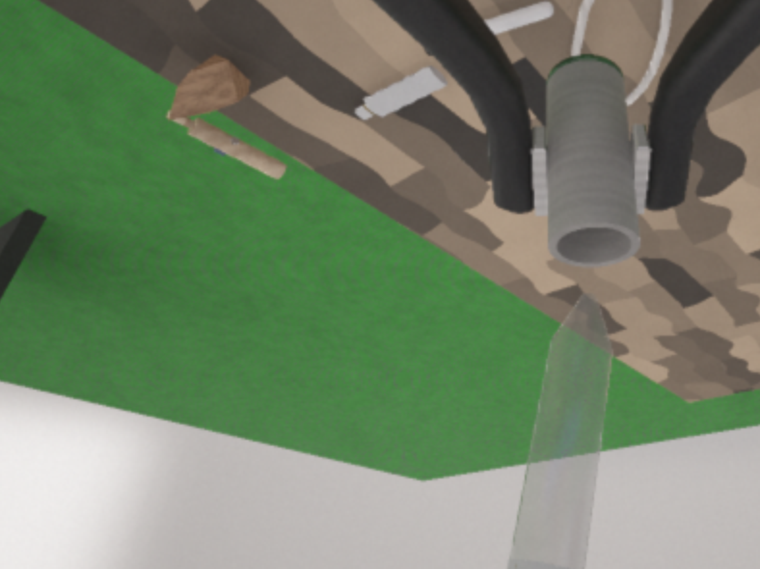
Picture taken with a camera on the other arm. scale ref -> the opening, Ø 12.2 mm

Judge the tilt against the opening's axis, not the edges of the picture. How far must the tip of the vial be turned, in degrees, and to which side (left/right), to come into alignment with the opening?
11 degrees, left

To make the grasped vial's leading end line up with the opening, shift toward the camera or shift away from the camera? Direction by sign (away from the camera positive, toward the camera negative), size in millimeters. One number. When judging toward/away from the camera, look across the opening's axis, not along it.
-1.4

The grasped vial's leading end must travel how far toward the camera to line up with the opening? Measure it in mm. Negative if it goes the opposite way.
+1.4

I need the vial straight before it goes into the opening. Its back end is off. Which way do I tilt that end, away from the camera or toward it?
Away from the camera.

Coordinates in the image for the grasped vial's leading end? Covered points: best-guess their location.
(589, 296)

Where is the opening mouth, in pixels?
(594, 246)

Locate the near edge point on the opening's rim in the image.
(593, 227)

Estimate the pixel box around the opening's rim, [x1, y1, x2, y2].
[556, 227, 631, 263]

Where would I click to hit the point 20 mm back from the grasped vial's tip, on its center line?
(569, 425)

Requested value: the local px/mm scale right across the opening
6.2

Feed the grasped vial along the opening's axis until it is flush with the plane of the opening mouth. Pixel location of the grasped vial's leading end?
(587, 250)

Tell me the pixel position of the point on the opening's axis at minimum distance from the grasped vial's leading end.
(596, 292)

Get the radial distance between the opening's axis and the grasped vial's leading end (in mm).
1.8
